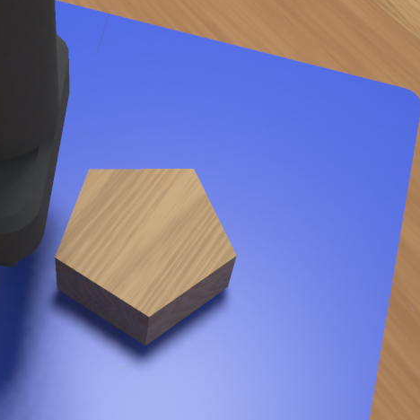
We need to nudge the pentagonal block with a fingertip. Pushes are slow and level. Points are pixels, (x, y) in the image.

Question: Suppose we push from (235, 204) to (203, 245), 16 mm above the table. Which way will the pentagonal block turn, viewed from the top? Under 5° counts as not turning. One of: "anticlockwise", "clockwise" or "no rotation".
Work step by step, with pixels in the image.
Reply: In the image, it goes mostly down.
The center of mass is at (143, 247).
The push's line passes right of the center of mass.
Pushing down, right of the center of mass, turns it clockwise.
Answer: clockwise
